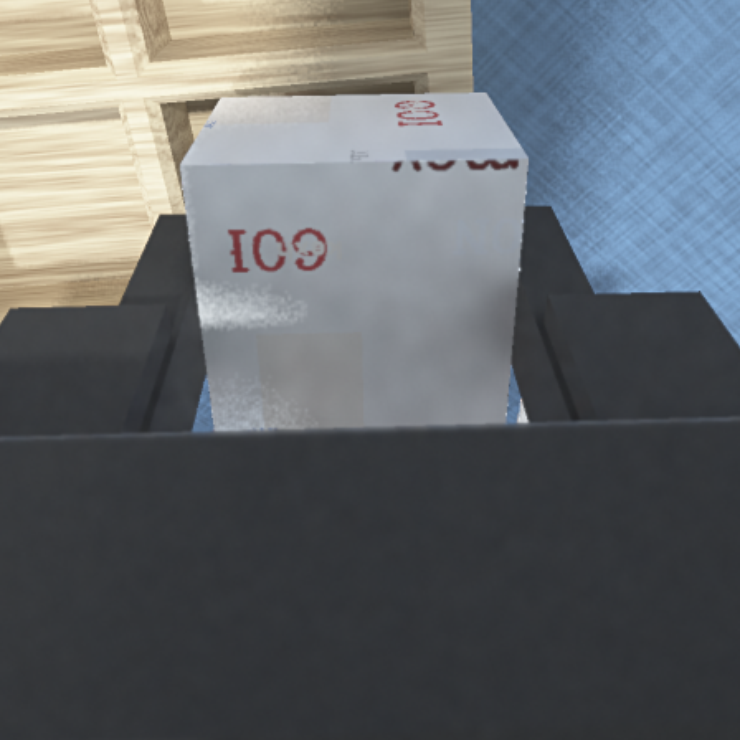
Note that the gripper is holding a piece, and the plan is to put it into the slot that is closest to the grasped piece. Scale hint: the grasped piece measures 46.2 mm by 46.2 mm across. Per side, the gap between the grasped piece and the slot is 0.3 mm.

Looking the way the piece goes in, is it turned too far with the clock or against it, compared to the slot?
With it

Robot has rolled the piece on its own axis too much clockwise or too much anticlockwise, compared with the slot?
clockwise

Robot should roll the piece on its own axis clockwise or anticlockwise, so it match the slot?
anticlockwise

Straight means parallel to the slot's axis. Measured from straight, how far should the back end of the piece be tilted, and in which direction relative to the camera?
4°, away from the camera

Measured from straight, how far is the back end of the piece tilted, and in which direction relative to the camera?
4°, toward the camera

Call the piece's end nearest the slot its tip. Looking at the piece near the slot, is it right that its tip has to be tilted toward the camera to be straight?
Yes

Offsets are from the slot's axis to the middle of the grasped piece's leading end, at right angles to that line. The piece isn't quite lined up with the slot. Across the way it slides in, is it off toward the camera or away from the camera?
toward

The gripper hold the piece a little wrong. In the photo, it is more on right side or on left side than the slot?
Right side

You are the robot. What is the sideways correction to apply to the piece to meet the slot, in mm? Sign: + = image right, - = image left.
-10 mm

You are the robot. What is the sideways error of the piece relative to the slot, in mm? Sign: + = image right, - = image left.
+10 mm
